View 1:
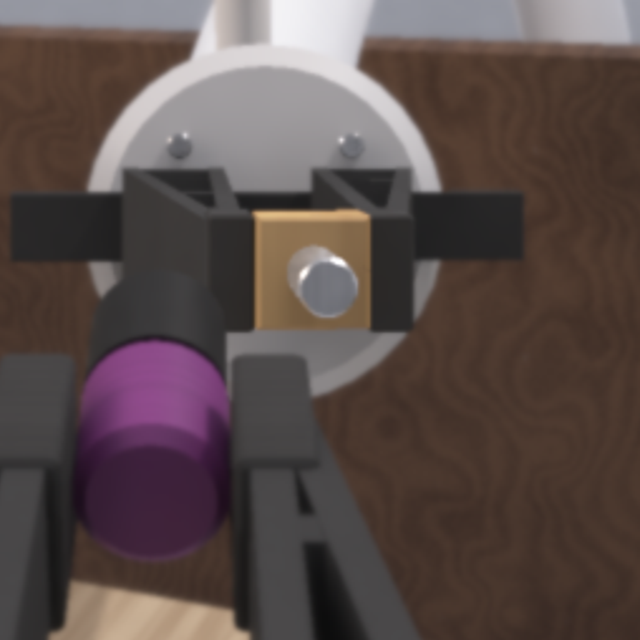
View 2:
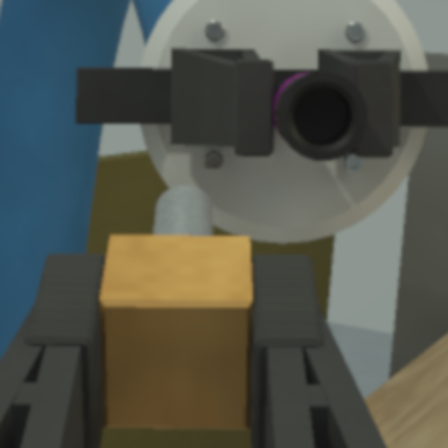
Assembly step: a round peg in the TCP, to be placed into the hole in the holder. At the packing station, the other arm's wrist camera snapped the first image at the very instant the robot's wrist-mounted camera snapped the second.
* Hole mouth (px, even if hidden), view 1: [158, 330]
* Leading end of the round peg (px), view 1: [328, 288]
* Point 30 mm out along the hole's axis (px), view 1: [164, 206]
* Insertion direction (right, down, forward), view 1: [0.00, 0.36, -0.93]
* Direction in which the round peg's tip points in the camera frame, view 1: [0.01, 0.01, -1.00]
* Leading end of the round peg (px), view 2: [184, 210]
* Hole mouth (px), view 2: [323, 116]
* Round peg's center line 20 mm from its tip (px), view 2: [180, 294]
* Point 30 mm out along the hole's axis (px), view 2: [341, 124]
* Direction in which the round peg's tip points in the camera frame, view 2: [0.01, -0.36, 0.93]
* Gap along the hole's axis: 30.4 mm
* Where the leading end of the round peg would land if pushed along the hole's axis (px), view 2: [191, 188]
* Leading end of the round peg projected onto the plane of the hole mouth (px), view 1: [352, 426]
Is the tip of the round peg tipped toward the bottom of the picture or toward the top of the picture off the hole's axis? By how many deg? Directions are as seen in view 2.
21° up
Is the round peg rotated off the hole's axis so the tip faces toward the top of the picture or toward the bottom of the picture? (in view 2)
Up
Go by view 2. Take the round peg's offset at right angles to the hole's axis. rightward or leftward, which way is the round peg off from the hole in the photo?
leftward
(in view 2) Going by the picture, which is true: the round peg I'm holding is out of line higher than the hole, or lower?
lower
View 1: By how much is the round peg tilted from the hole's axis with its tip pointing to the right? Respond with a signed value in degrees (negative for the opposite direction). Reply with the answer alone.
2
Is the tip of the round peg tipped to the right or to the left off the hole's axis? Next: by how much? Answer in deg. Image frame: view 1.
2° right
